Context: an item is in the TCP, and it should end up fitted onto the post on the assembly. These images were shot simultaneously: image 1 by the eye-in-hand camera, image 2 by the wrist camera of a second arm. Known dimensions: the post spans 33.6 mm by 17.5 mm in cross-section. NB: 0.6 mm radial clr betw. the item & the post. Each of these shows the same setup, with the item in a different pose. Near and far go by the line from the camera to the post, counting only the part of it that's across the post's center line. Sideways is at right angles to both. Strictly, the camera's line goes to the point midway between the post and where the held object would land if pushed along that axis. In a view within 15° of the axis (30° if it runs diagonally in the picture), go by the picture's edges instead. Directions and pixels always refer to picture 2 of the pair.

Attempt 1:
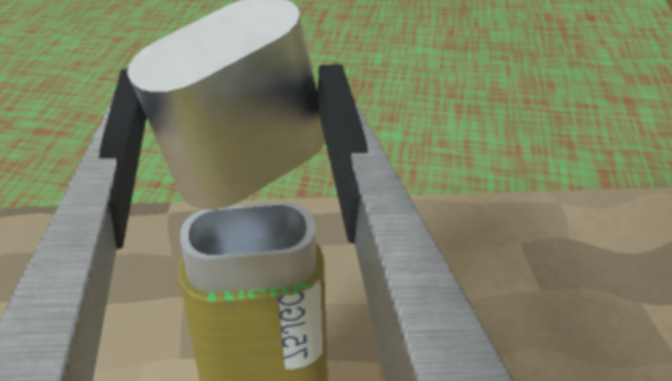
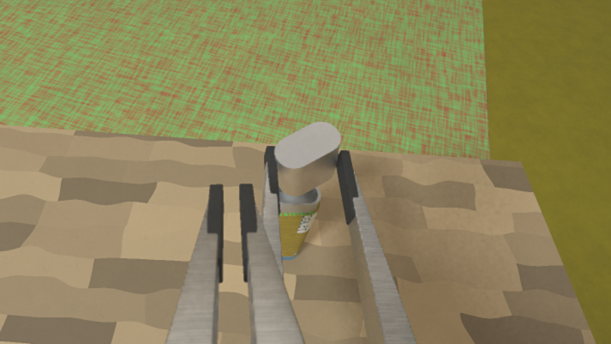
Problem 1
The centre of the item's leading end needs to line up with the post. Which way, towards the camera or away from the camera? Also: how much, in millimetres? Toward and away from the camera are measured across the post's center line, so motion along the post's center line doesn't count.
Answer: Towards, 1.7 mm
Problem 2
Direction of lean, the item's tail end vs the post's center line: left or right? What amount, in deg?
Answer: Left, 8.3°
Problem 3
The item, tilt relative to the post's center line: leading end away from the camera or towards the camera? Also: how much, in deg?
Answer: Away, 5.4°
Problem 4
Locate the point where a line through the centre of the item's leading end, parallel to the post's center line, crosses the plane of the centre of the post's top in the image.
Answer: [300, 192]
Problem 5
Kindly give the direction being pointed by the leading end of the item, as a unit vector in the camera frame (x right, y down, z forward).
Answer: [0.15, 0.48, 0.86]

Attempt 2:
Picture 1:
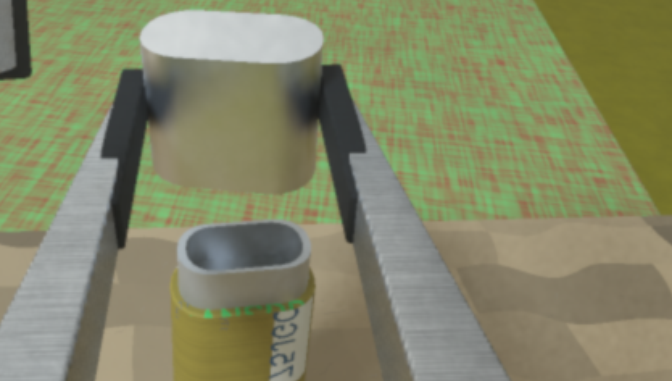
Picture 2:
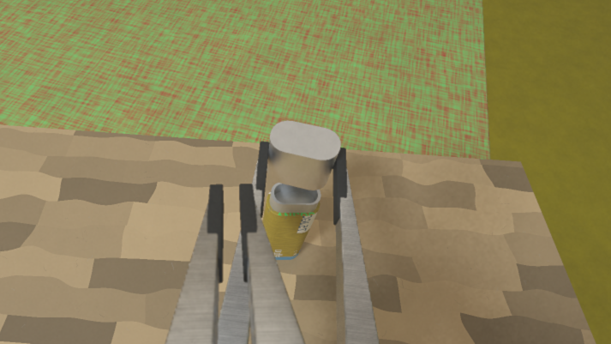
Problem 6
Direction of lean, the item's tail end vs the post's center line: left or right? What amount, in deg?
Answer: Left, 1.8°
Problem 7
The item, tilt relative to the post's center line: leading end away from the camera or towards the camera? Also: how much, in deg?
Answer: Away, 2.4°
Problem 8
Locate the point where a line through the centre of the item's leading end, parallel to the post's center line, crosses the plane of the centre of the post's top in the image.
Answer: [291, 193]
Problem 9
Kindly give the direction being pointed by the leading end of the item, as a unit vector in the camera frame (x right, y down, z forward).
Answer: [0.03, 0.49, 0.87]

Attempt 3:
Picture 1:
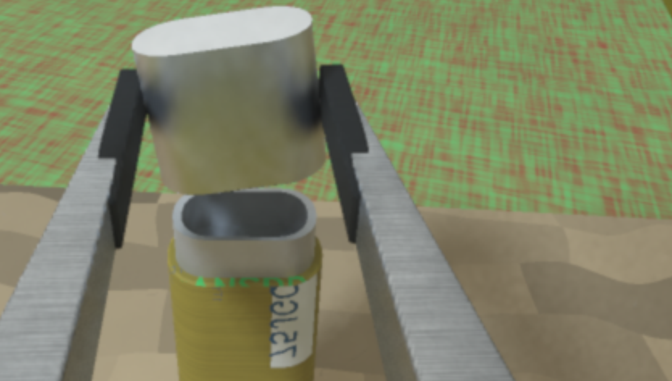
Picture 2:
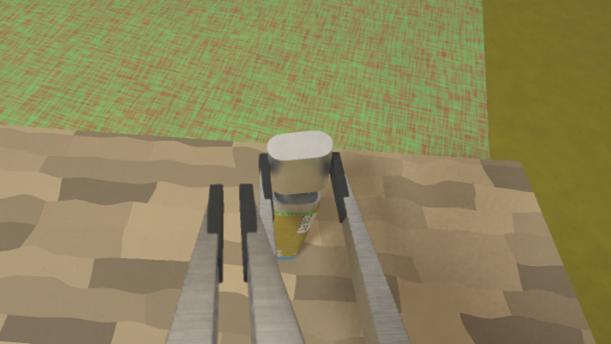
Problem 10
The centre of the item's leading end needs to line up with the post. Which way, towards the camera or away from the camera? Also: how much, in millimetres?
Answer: Towards, 2.3 mm
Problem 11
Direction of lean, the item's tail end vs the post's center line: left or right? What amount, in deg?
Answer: Left, 9.5°
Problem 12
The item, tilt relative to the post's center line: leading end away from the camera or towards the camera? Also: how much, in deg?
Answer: Towards, 3.8°
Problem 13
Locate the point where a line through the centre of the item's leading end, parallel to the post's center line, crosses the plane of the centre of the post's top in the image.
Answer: [295, 190]
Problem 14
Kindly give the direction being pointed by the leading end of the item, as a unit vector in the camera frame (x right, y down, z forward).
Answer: [0.12, 0.61, 0.78]

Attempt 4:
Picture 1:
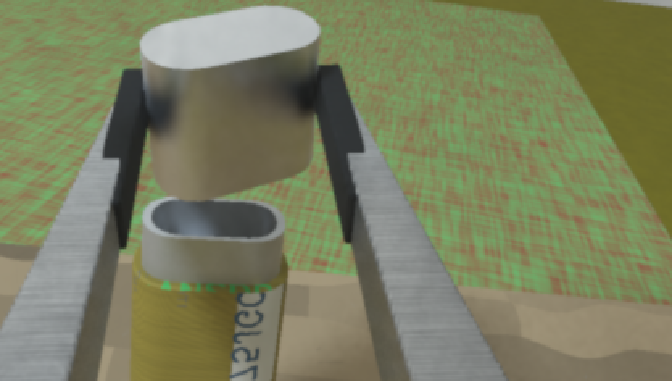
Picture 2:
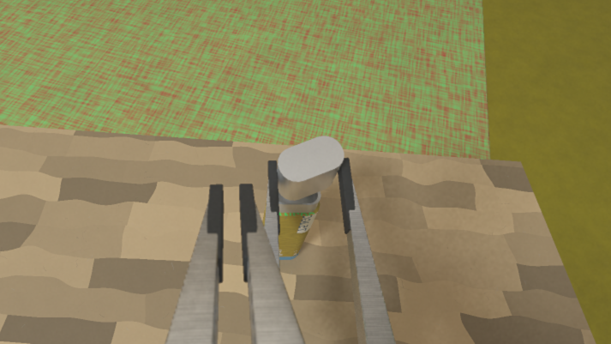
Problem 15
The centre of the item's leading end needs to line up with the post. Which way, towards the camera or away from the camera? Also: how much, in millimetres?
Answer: Towards, 2.8 mm
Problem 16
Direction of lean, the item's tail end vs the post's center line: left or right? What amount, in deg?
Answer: Left, 1.4°
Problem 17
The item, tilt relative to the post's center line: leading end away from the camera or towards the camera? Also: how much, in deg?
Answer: Away, 11.5°
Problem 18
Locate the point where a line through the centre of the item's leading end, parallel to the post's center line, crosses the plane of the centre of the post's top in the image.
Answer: [301, 191]
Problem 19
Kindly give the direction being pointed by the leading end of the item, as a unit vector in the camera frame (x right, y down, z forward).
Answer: [0.08, 0.36, 0.93]

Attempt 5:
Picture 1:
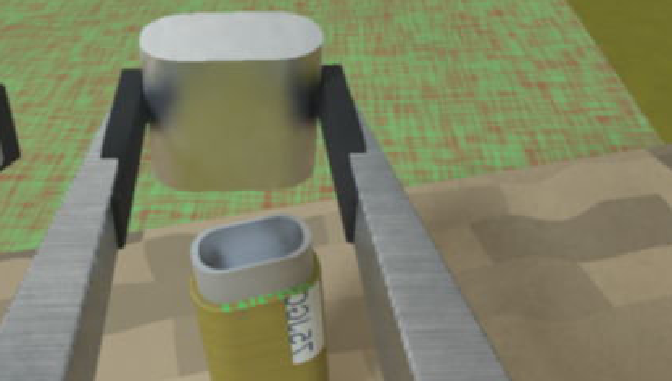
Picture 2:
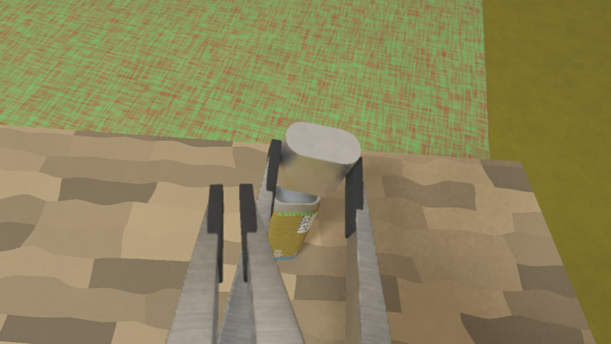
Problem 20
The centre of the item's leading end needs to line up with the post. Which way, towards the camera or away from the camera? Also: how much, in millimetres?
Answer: Away, 11.7 mm
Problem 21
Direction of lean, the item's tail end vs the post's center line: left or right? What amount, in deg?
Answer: Right, 5.7°
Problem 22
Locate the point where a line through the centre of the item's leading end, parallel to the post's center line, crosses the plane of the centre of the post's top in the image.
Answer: [294, 208]
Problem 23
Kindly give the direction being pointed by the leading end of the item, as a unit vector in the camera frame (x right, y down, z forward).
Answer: [-0.12, 0.51, 0.85]

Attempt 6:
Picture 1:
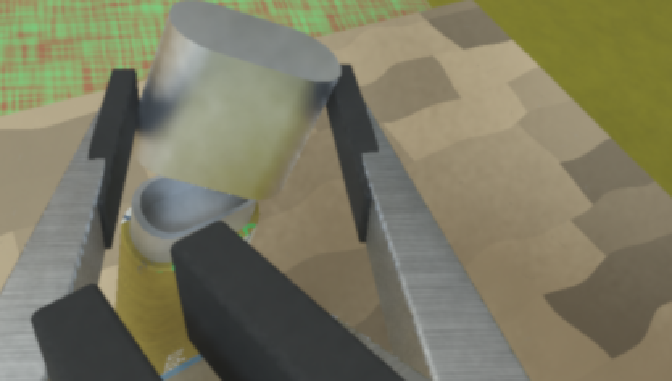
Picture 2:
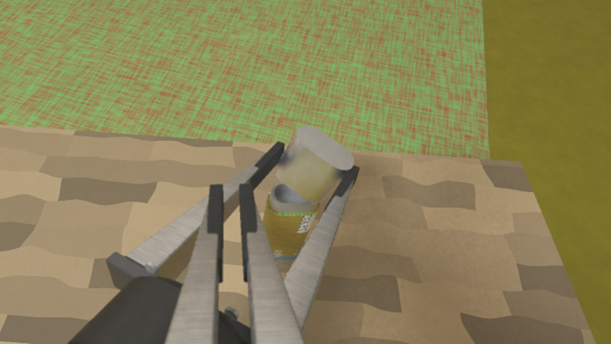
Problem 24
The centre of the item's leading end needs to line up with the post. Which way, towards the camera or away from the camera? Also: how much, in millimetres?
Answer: Away, 0.1 mm
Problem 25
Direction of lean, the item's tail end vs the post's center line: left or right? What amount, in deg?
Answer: Right, 13.4°
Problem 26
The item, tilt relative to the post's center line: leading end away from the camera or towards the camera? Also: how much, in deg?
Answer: Towards, 13.5°
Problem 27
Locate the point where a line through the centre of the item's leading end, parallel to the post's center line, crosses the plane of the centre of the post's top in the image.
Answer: [296, 193]
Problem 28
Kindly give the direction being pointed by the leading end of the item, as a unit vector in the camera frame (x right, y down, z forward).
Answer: [-0.31, 0.60, 0.74]
